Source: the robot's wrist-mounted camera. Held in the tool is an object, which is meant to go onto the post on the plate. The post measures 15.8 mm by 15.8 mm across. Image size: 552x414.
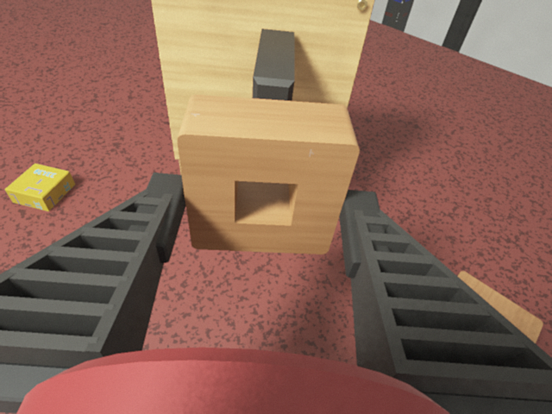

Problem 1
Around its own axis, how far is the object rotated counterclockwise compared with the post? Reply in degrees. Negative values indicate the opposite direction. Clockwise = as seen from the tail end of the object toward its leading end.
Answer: 0
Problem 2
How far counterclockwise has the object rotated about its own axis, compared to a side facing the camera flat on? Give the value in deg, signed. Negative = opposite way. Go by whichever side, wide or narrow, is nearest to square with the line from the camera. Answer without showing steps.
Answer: -3
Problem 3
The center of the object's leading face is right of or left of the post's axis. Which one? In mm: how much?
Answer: 0 mm
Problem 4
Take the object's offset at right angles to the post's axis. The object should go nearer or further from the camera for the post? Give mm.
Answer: Nearer, 2 mm.
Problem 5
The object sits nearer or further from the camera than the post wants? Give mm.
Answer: Further, 2 mm.
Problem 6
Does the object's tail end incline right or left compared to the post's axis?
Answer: Right
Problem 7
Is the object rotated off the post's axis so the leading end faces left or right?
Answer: Left
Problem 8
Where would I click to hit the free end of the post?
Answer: (271, 100)
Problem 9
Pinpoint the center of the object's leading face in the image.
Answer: (265, 162)
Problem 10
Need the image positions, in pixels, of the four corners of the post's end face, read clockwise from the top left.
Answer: (257, 84), (288, 87), (285, 114), (256, 112)
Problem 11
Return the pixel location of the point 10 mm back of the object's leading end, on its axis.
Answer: (264, 183)
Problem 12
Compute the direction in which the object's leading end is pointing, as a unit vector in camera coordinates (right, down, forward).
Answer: [-0.01, -0.72, 0.70]
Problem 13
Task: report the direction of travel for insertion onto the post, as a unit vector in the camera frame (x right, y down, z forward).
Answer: [0.04, -0.71, 0.70]
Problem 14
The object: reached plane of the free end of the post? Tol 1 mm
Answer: No
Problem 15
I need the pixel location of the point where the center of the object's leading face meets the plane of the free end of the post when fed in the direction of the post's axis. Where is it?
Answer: (270, 103)
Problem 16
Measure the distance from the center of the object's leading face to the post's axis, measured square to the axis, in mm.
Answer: 2
